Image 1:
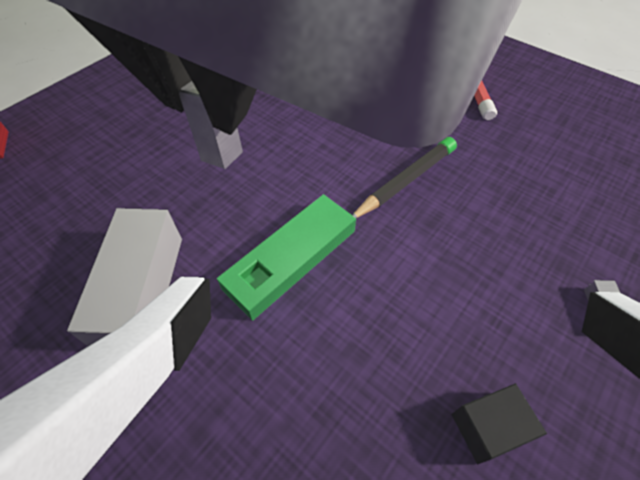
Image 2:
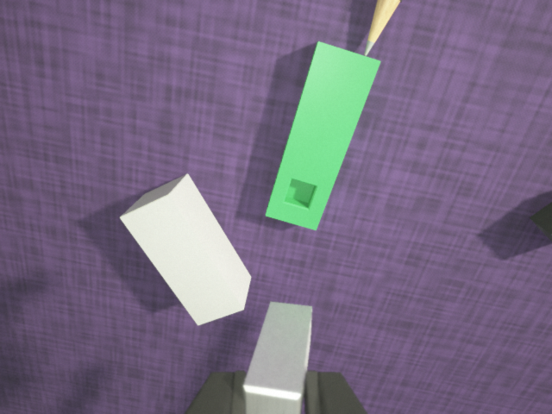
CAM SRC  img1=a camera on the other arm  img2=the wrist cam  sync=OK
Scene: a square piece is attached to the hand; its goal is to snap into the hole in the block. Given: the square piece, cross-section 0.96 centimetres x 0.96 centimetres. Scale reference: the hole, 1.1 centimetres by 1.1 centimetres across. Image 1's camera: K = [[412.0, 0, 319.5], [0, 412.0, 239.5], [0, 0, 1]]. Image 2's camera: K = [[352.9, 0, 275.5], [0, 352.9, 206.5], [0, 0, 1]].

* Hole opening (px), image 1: (255,274)
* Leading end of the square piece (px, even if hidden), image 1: (222,157)
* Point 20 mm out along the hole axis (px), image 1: (250,251)
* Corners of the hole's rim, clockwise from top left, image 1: (239,274), (257,260), (272,274), (254,288)
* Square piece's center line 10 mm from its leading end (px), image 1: (215,131)
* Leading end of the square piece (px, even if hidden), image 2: (291,319)
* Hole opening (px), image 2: (299,194)
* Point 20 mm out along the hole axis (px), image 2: (299,214)
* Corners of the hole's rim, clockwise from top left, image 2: (291,179), (316,186), (308,209), (284,202)
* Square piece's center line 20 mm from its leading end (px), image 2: (276,389)
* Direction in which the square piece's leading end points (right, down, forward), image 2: [0.17, -0.33, 0.93]
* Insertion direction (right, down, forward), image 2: [0.07, -0.42, 0.91]
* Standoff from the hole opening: 76.2 mm
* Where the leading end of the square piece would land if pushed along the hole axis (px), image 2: (297,194)
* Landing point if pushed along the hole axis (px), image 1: (253,273)
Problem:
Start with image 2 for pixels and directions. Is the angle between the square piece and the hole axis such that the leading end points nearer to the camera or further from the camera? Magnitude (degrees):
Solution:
Further, 5°
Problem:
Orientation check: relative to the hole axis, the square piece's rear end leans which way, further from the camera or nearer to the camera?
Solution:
Nearer
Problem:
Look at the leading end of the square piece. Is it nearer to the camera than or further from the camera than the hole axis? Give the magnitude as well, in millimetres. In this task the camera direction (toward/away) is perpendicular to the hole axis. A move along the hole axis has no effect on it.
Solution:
Further, 0.3 mm
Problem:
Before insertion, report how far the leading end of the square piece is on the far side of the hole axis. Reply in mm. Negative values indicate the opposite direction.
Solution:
+0.3
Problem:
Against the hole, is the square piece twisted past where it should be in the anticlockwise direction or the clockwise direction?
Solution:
anticlockwise
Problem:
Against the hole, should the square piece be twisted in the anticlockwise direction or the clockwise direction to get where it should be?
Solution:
clockwise
